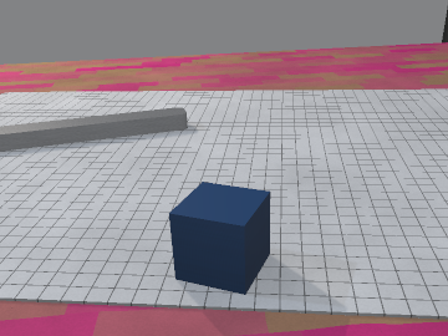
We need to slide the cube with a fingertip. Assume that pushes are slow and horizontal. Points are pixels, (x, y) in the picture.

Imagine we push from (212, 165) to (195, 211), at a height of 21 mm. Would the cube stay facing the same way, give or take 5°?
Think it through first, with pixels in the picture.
In the picture, it goes mostly down.
The center of mass is at (222, 235). Projected to the push's height, it's at (222, 216).
The push's line passes left of the center of mass.
Pushing down, left of the center of mass, turns it counterclockwise.
Answer: No
